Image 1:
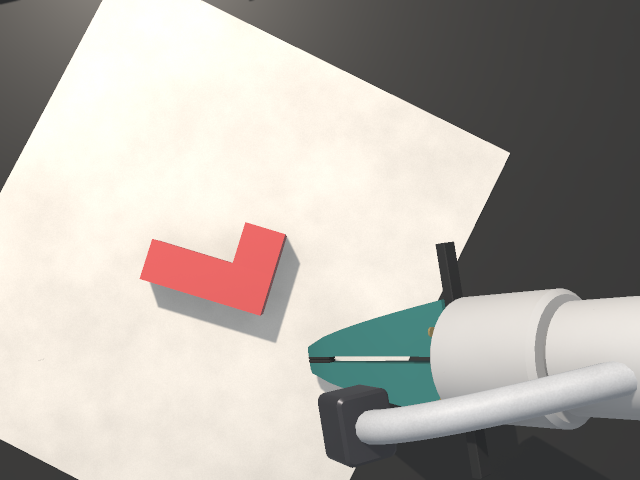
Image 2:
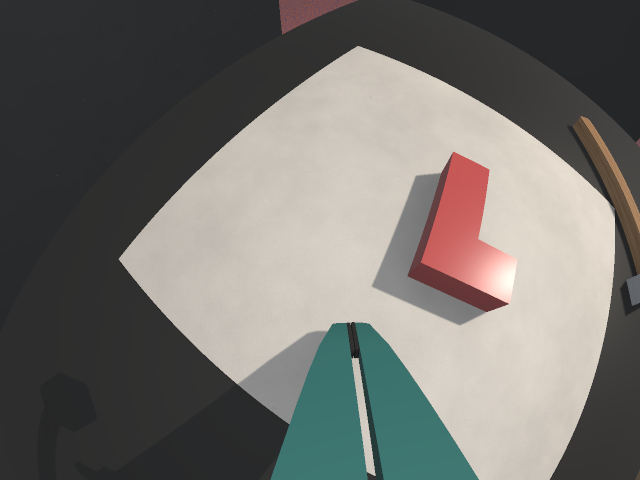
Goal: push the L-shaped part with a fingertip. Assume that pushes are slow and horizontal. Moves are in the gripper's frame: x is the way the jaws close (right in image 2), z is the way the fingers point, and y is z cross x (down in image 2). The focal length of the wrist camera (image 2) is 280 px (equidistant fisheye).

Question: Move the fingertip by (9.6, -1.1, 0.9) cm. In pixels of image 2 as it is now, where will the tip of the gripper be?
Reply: (513, 290)

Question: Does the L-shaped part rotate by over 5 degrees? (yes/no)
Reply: yes

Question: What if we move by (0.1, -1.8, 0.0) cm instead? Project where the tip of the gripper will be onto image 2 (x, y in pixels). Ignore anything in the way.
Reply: (355, 293)
